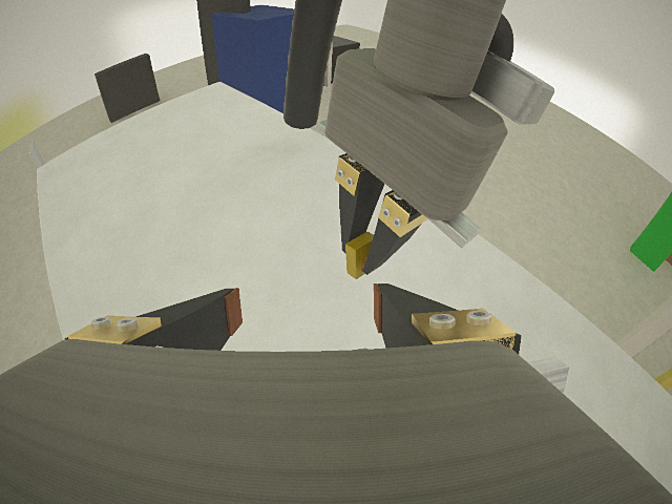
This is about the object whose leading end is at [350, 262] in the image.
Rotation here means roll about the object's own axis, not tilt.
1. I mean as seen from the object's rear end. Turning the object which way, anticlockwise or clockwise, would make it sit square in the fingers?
anticlockwise

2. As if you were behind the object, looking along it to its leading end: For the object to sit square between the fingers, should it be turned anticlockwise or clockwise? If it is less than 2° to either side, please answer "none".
anticlockwise
